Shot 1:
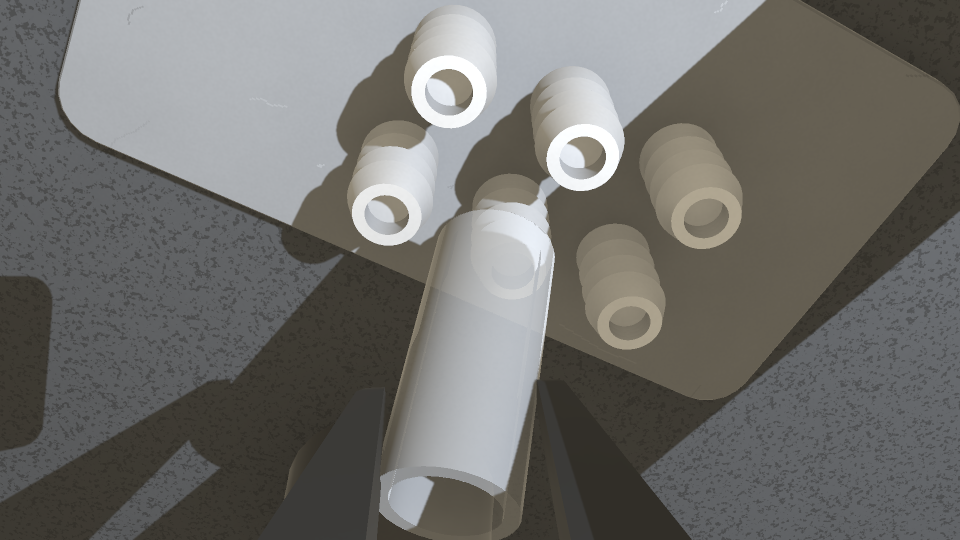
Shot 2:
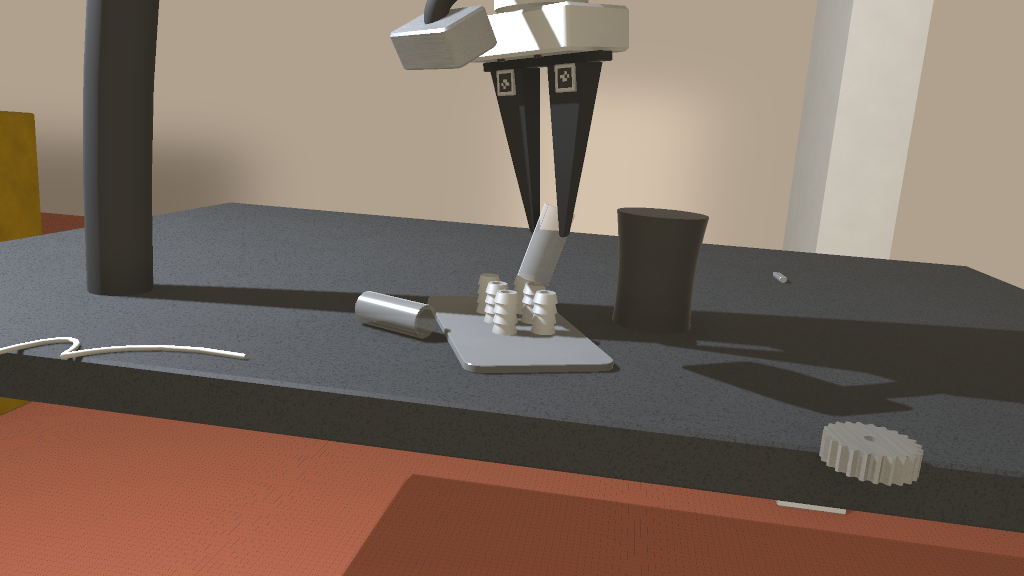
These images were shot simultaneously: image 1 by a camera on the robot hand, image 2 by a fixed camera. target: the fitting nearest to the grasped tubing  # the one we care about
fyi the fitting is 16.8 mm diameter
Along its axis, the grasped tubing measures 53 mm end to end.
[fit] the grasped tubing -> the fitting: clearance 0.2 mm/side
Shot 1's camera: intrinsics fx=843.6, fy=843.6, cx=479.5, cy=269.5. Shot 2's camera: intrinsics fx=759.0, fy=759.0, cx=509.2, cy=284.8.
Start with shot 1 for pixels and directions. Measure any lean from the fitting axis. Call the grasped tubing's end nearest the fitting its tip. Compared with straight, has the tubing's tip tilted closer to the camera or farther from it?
Closer to the camera.
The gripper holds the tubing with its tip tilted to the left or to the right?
The tip is tilted to the right.
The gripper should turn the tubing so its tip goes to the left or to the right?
So the tip goes to the left.
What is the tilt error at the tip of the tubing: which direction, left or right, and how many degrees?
Right, 9°
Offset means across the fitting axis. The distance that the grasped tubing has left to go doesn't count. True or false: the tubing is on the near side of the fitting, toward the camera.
True
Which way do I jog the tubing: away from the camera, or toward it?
away
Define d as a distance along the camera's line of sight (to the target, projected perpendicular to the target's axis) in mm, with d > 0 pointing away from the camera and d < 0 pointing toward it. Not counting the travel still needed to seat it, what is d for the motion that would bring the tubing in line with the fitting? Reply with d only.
6.3
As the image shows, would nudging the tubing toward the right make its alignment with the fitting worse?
No
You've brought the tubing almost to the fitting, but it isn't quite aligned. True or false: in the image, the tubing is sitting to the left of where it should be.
True
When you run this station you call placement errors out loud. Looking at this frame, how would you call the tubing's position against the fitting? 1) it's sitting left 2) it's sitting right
1
